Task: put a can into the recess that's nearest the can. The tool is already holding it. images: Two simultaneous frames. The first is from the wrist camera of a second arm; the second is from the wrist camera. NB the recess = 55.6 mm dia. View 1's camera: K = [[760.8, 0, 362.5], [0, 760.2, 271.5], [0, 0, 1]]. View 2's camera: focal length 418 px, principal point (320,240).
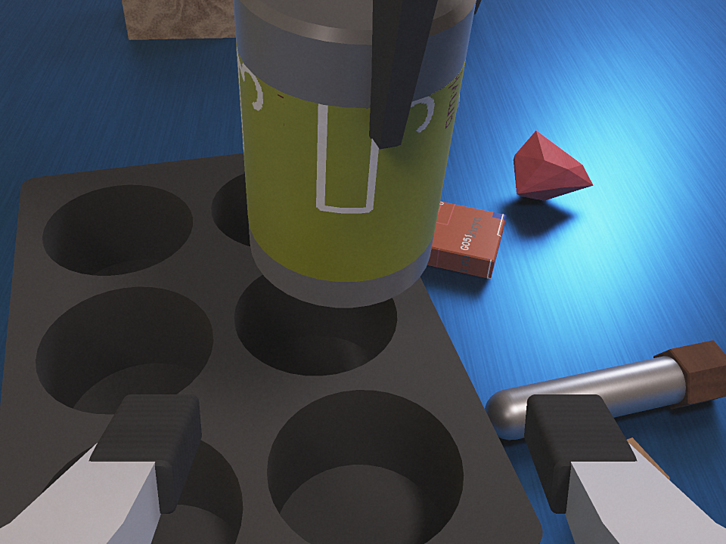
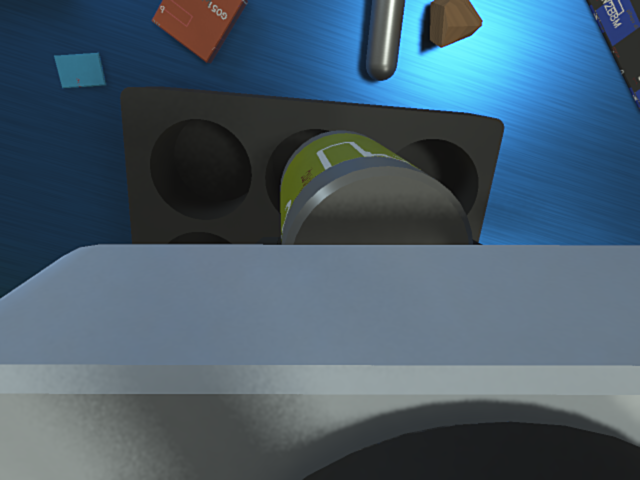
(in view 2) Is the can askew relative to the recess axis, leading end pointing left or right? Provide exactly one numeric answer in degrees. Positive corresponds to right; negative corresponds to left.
-6
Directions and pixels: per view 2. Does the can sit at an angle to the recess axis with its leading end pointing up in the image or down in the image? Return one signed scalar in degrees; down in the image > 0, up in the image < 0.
-1
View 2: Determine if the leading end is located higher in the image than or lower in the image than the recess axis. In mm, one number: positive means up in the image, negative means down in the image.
+4.3
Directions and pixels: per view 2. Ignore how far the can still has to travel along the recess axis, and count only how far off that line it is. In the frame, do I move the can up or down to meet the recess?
down
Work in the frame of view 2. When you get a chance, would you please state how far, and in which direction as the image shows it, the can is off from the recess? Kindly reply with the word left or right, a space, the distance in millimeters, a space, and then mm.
right 11.2 mm
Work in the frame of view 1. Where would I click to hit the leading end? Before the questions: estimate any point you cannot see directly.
(340,243)
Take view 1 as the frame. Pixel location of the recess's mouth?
(316,313)
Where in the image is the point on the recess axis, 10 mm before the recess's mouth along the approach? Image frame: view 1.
(316,292)
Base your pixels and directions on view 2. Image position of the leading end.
(338,189)
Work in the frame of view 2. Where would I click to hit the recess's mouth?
(315,180)
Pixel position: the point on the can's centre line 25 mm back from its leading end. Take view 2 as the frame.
(347,204)
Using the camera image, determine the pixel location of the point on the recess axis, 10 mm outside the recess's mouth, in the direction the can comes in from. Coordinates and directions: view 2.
(315,184)
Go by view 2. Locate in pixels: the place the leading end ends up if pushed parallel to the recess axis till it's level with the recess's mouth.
(335,172)
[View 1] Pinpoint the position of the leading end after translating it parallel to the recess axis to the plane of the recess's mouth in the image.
(338,333)
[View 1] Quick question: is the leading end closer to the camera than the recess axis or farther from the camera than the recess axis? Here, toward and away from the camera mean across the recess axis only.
Closer
